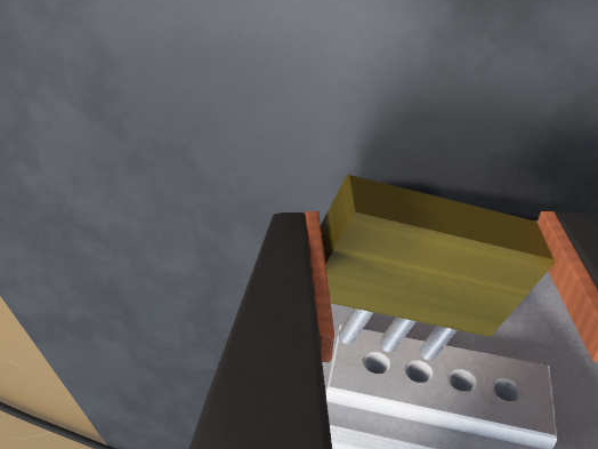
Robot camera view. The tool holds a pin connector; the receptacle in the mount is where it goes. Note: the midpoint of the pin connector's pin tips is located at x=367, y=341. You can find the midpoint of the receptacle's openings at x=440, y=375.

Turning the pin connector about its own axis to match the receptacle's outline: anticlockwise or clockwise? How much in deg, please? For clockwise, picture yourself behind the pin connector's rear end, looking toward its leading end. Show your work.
Across its leading end, its midline runs from x=297, y=326 to x=434, y=354
Matched to the receptacle, that would run from x=298, y=312 to x=435, y=369
So it's rolled about 15° anticlockwise
Final answer: Clockwise, 15 degrees

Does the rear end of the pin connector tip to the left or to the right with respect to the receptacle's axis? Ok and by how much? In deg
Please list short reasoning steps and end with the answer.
Leading end at x=367, y=341
30 mm back along its center line: x=445, y=226
If it were straight, that would be at x=388, y=211
The difference has a component of 58.7 px to the right
At about 6.69 px/mm, that's 58.7 / 6.69 = 8.8 mm
Its rear end leans asin(8.8 / 30) = 17° that way, so its leading end points to the left
Final answer: Right, 17 degrees

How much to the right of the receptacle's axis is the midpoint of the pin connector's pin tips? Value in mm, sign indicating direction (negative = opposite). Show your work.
Leading end at x=367, y=341, receptacle at x=440, y=375
Gap along the axis ≈ 9.2 mm
Pushed straight in, it lands at x=361, y=373
Its miss has a component of 77.4 px to the left
Scale that way ≈ 5.5 px/mm
Offset = 77.4 / 5.5 = 14.1 mm
Final answer: -14.1
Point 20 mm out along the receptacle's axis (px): x=460, y=301
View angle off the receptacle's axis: 41 degrees
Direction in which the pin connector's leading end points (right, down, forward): [-0.29, 0.72, 0.63]
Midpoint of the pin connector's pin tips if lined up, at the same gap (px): x=449, y=343
